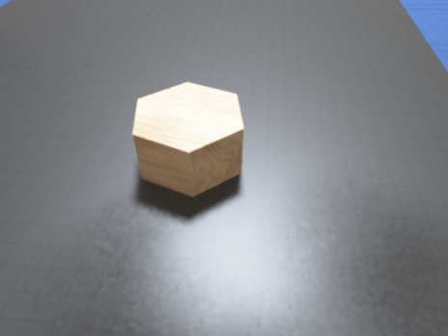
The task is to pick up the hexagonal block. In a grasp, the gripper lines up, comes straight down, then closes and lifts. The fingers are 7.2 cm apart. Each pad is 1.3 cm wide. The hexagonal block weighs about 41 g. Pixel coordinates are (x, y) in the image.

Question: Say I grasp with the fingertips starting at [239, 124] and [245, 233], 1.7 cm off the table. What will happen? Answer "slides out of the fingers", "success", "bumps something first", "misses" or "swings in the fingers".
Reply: bumps something first
